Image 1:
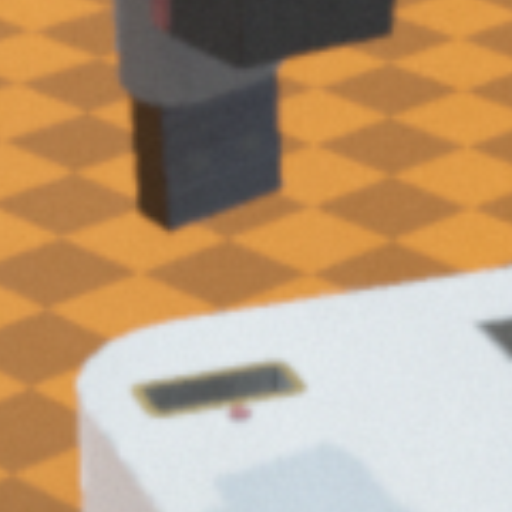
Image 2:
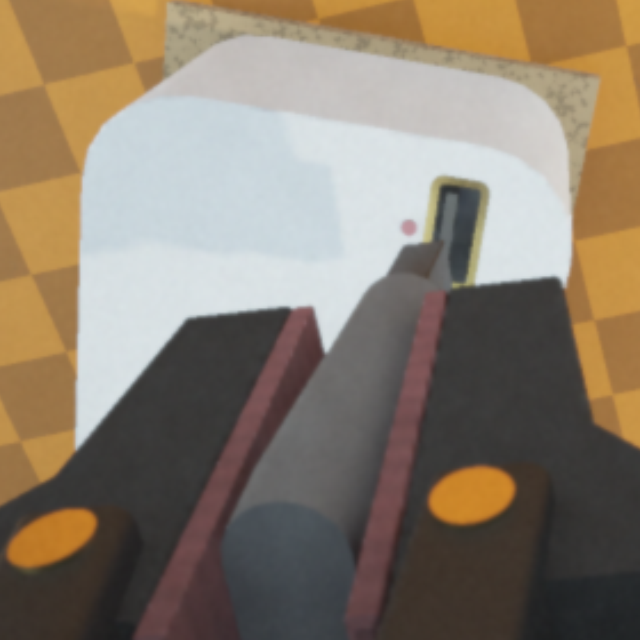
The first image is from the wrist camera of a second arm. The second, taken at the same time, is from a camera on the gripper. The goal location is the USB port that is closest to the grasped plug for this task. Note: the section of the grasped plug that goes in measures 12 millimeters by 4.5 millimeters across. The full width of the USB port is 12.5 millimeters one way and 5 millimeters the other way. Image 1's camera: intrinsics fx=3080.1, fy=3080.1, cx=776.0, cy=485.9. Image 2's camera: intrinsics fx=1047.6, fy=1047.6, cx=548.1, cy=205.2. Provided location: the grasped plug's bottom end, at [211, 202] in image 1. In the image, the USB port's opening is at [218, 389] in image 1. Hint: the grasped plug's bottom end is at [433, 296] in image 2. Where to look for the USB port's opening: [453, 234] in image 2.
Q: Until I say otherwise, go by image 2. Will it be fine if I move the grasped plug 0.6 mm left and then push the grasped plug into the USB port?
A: No. That move goes the wrong way. Tilt the grasped plug's rear end 4 deg right and 3 deg away from the camera, pivoting on its tip. Roll it 18 deg clockwise, as seen from its rear end. Shift the grasped plug 0.6 mm right. Then guide it straight in.
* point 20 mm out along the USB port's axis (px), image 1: [212, 177]
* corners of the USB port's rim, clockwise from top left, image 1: [140, 388], [277, 365], [297, 389], [158, 413]
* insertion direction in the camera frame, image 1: [-0.06, 0.87, 0.48]
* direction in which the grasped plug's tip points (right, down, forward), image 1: [-0.05, 0.83, 0.56]
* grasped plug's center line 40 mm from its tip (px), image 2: [333, 520]
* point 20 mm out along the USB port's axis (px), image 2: [436, 309]
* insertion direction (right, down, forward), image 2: [0.00, -0.35, 0.94]
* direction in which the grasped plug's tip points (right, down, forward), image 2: [0.06, -0.29, 0.95]
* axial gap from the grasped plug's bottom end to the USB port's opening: 18.0 mm
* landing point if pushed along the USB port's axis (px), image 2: [448, 230]
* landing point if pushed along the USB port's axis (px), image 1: [216, 392]
